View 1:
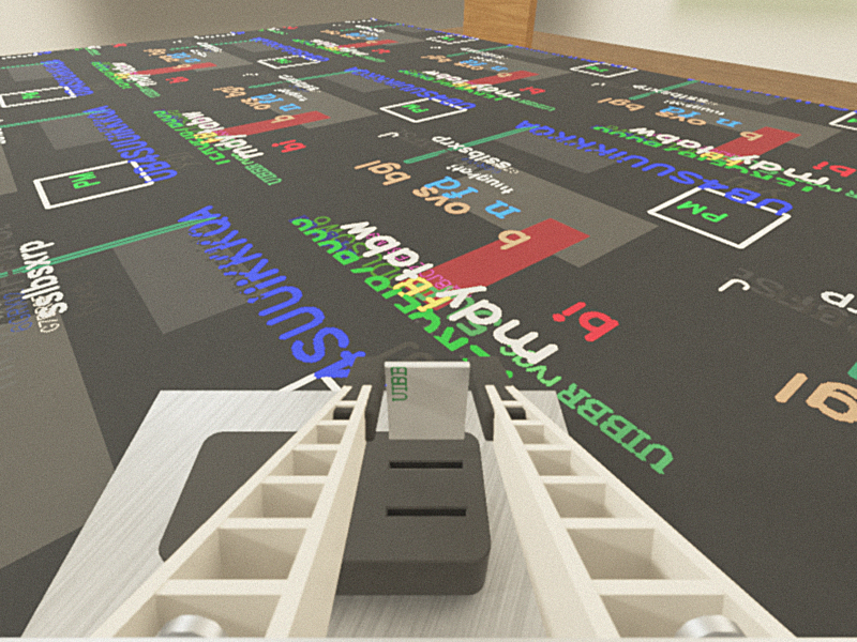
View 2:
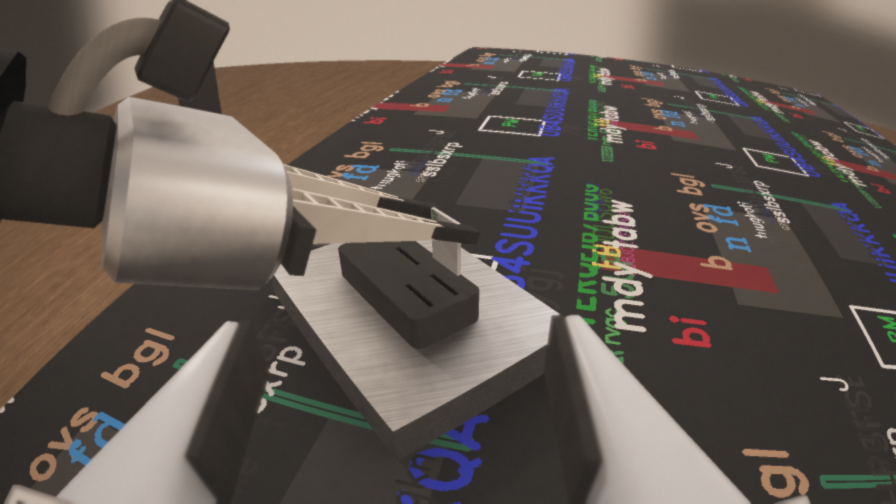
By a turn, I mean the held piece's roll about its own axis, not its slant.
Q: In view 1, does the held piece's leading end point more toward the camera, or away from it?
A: Away
